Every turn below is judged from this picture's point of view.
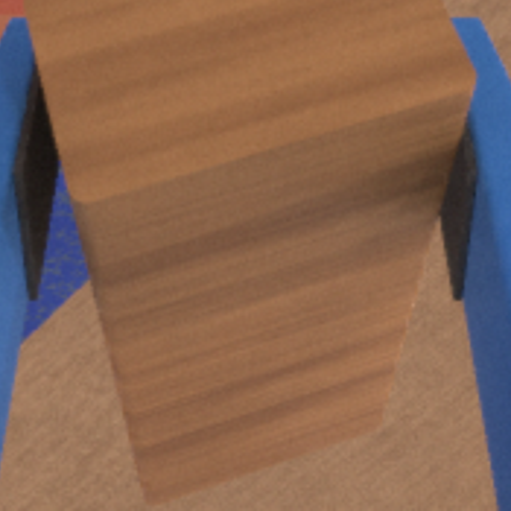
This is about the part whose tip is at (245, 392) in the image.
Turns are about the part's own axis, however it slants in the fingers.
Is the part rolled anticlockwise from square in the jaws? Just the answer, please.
Yes
